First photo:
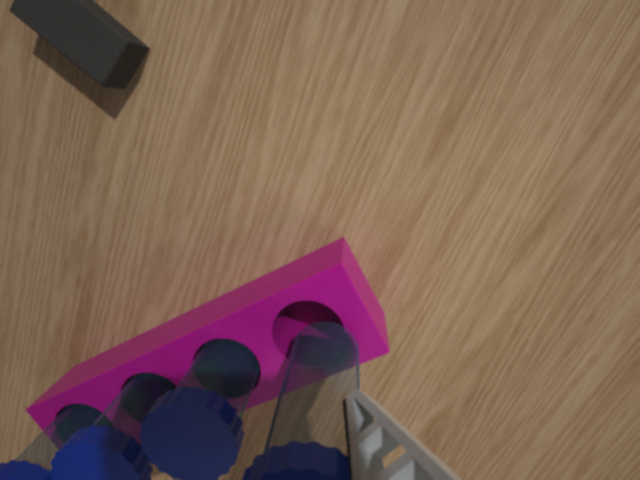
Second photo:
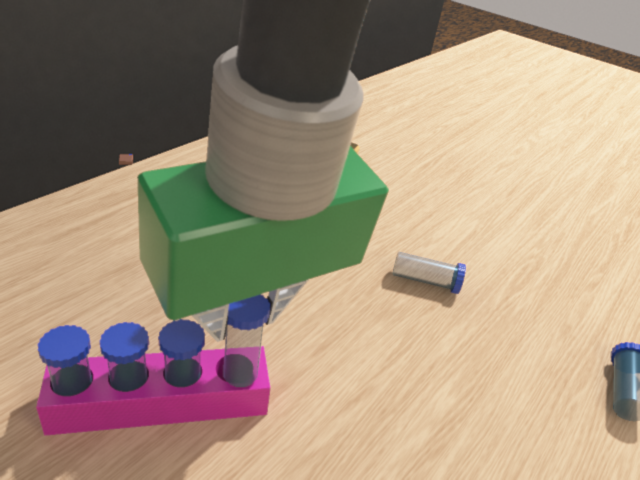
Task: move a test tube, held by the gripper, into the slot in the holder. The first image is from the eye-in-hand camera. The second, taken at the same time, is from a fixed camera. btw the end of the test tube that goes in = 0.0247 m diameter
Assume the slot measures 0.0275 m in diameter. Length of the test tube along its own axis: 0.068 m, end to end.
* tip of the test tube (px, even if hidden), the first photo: [325, 350]
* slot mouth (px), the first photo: [308, 333]
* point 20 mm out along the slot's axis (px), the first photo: [301, 365]
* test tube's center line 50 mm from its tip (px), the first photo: [312, 458]
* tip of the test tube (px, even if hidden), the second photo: [240, 374]
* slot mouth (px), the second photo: [234, 368]
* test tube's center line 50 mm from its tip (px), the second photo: [244, 324]
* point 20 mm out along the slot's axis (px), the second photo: [235, 349]
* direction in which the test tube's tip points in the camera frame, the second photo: [-0.14, 0.80, 0.58]
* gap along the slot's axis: 2.2 mm
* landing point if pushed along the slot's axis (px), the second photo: [240, 376]
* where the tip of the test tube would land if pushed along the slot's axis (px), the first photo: [326, 346]

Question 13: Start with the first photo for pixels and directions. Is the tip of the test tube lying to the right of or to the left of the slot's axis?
right

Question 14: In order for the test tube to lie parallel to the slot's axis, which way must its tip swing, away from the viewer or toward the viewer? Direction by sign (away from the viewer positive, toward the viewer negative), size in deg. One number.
-1

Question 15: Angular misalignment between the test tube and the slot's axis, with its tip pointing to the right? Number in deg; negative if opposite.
0

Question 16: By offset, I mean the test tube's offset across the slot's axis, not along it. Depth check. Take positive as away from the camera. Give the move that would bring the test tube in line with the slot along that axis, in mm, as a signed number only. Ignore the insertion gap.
-4.1
